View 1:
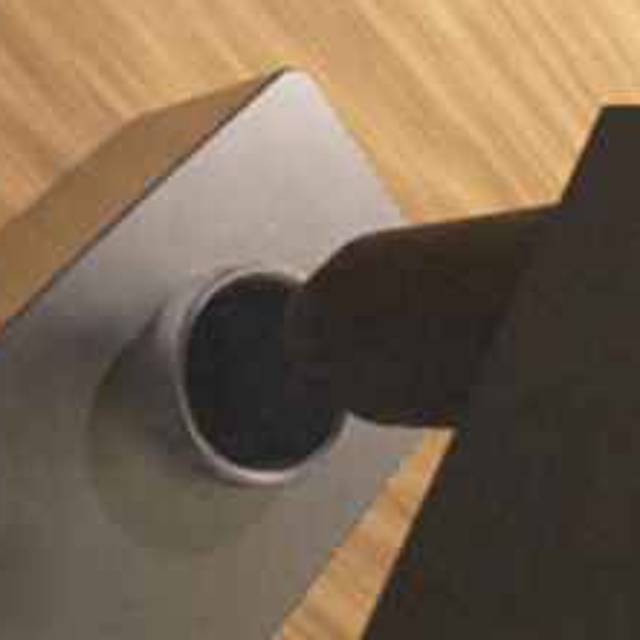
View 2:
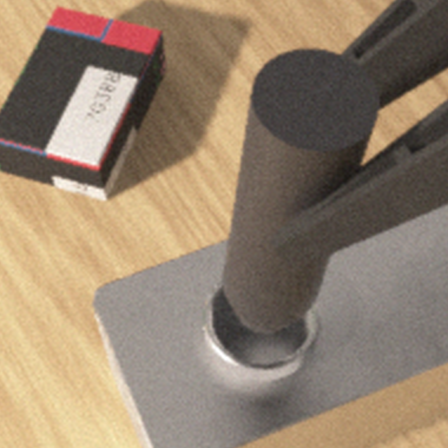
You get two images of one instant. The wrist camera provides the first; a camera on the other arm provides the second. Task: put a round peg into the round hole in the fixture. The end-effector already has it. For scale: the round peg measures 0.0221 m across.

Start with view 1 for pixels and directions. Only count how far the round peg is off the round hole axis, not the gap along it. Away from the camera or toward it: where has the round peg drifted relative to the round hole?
Toward it
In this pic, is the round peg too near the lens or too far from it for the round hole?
Too near
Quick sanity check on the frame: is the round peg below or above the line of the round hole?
Above
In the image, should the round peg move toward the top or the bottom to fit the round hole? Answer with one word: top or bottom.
bottom
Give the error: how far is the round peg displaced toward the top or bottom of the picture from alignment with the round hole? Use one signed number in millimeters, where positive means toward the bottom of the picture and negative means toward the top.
-5.4 mm
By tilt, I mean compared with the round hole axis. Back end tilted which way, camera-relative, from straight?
Toward the camera.
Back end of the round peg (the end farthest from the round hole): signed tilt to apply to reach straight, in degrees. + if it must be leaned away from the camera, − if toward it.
6°
